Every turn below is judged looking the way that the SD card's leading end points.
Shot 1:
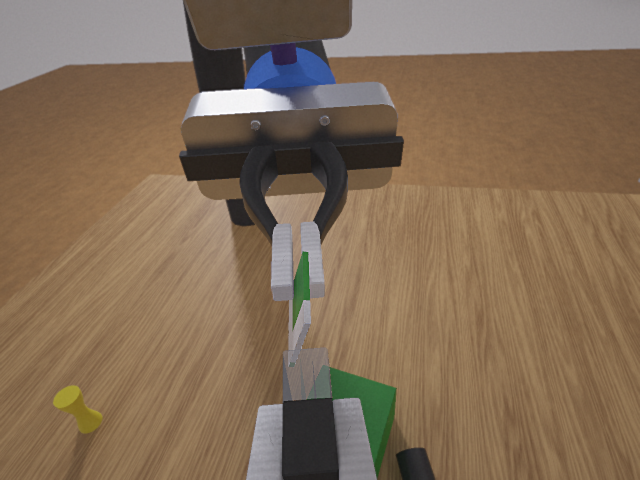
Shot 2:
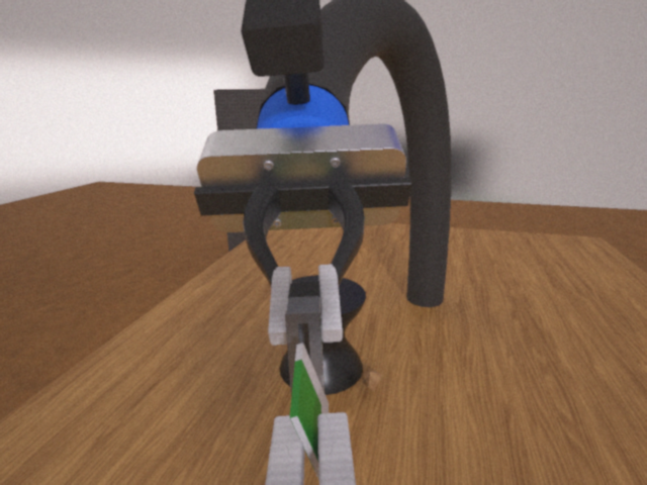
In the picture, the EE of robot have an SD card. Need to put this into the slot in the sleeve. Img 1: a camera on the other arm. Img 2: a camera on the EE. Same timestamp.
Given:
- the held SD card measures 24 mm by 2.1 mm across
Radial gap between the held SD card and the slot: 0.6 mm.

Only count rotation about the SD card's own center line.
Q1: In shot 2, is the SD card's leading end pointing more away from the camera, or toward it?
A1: away
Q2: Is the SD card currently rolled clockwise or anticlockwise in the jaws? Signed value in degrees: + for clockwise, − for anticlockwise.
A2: -17
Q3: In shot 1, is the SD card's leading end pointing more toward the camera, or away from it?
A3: toward
